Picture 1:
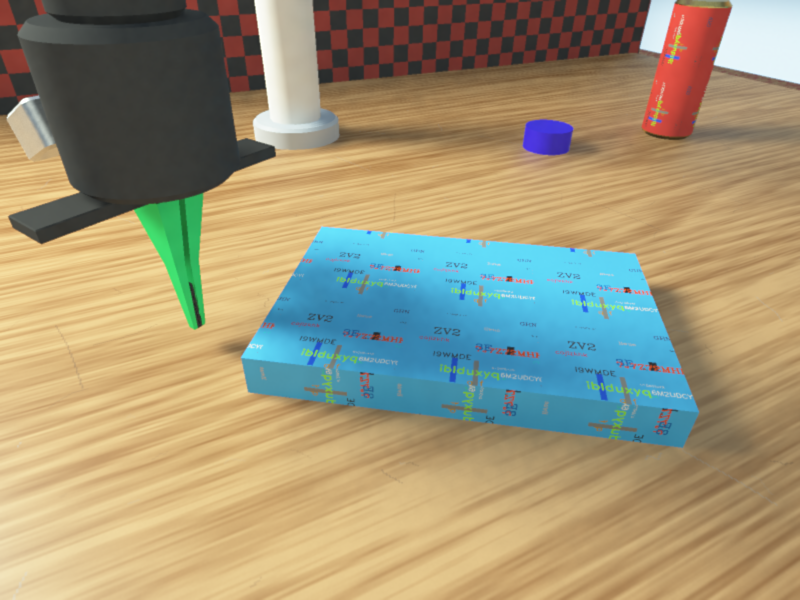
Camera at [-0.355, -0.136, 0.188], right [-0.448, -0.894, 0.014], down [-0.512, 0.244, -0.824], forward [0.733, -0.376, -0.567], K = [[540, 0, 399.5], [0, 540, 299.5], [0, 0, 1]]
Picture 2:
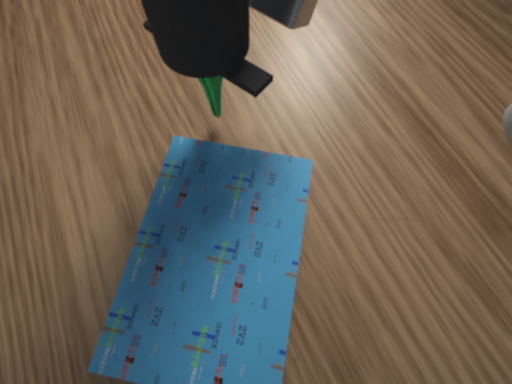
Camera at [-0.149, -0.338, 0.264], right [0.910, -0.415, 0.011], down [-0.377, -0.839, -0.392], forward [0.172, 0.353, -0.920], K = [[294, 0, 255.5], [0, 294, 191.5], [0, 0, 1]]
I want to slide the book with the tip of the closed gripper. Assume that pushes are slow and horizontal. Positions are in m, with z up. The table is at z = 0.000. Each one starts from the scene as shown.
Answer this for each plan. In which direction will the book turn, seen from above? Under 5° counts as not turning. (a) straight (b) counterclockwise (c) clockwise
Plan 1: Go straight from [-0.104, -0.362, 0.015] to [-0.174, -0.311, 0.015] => c
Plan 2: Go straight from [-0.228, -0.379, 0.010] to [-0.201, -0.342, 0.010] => a
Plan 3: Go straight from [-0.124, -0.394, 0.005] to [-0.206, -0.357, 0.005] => c
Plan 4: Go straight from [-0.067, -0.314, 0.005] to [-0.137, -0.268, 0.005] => b
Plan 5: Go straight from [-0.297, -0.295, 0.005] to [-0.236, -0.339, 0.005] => b
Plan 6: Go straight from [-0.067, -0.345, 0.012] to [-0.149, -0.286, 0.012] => a
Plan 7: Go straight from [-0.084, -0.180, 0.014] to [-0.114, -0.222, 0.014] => a
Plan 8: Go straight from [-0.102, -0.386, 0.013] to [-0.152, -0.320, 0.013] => c
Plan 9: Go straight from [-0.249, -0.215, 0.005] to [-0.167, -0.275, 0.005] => a
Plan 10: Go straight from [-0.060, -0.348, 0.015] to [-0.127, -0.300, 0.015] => a
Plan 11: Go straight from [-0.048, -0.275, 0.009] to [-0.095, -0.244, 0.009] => b
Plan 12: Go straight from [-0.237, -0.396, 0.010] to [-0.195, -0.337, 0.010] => a
